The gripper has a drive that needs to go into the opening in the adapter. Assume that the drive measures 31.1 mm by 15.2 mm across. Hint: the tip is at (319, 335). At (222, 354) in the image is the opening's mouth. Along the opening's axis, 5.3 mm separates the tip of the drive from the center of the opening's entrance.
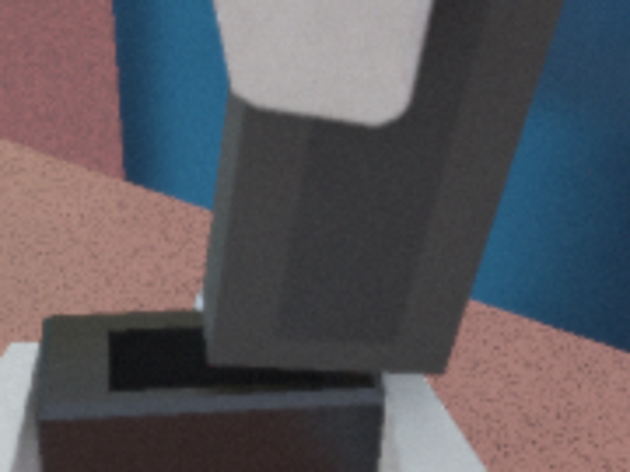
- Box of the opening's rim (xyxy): [107, 320, 346, 392]
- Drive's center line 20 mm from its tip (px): (347, 207)
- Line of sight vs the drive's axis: 53°
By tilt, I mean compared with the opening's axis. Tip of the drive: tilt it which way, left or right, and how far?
7° to the right
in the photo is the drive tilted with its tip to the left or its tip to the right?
left
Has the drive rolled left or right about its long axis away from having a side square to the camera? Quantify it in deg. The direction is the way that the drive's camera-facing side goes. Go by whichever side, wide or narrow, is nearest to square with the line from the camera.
15° right
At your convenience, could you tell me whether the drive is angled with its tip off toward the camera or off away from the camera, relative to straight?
Away
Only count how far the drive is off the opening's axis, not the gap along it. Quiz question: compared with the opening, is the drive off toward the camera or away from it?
Toward it
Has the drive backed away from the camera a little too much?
No
